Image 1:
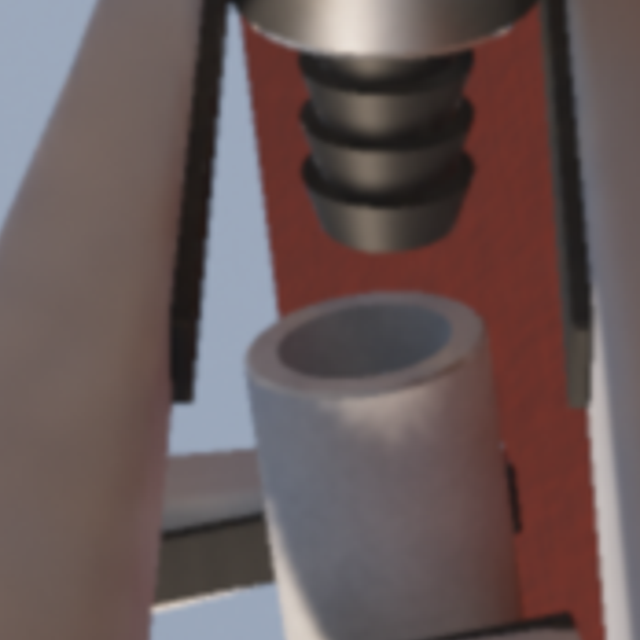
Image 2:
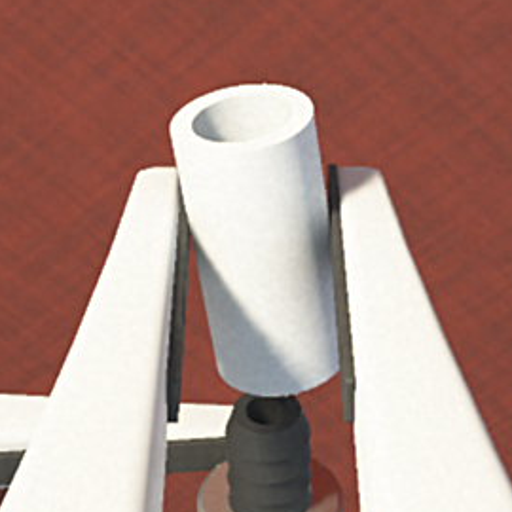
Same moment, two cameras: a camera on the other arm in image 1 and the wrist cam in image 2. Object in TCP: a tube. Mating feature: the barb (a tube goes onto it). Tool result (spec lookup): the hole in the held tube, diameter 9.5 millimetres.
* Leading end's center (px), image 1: (364,340)
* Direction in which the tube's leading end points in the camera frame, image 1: [-0.13, -0.95, -0.29]
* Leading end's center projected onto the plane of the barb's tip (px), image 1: (362,206)
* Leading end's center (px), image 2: (283,357)
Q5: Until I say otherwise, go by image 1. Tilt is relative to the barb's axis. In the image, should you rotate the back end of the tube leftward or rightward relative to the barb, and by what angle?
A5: Leftward, 6.5°
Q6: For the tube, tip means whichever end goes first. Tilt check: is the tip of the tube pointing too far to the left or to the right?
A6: left
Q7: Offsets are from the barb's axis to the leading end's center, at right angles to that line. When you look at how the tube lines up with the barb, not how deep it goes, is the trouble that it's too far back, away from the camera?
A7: Yes
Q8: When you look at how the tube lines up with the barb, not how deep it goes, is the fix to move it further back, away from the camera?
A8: No
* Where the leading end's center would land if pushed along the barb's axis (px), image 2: (284,416)
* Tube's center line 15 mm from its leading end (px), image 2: (261,230)
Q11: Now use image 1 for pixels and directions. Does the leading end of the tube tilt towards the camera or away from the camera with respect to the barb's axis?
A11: Away
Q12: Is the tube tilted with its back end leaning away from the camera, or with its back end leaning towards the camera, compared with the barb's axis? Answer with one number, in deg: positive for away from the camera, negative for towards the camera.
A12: -5.8
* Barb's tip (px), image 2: (266,409)
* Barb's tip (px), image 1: (388,220)
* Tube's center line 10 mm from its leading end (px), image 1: (388,507)
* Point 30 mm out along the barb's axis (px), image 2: (258,172)
